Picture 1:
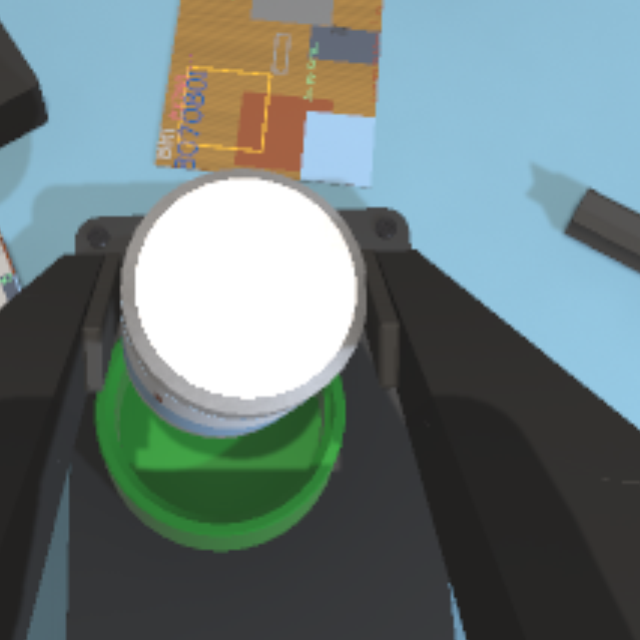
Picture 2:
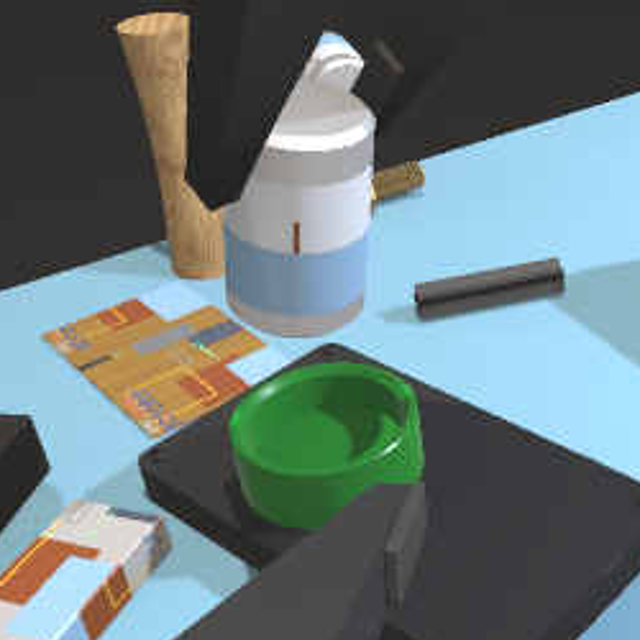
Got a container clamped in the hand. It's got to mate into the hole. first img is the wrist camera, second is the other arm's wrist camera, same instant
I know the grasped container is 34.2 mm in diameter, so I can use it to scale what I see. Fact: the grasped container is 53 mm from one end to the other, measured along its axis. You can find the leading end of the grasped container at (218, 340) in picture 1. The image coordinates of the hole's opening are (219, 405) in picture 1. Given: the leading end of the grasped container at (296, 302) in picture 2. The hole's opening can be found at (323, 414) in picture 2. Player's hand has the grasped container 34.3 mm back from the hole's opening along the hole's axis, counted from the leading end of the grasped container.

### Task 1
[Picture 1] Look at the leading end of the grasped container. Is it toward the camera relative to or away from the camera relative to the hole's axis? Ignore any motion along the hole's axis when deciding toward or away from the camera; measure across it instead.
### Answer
Away
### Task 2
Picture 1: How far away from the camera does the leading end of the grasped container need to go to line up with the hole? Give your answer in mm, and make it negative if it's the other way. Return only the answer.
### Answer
-2.8
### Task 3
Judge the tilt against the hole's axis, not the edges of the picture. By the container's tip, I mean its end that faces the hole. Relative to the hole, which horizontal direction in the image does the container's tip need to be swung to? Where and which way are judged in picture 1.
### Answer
Right
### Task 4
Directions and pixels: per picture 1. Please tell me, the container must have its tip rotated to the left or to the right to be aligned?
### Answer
To the right.
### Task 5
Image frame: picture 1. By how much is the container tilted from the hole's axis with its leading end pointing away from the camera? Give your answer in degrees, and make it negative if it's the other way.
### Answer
9.8
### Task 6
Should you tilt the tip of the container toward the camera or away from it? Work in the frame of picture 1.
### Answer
toward
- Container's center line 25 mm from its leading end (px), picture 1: (229, 317)
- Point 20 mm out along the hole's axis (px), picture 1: (219, 377)
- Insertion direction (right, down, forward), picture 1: [0.00, 0.45, 0.89]
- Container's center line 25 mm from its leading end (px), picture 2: (297, 216)
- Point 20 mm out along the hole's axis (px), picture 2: (312, 352)
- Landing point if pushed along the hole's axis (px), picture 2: (316, 410)
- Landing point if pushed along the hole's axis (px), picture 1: (219, 392)
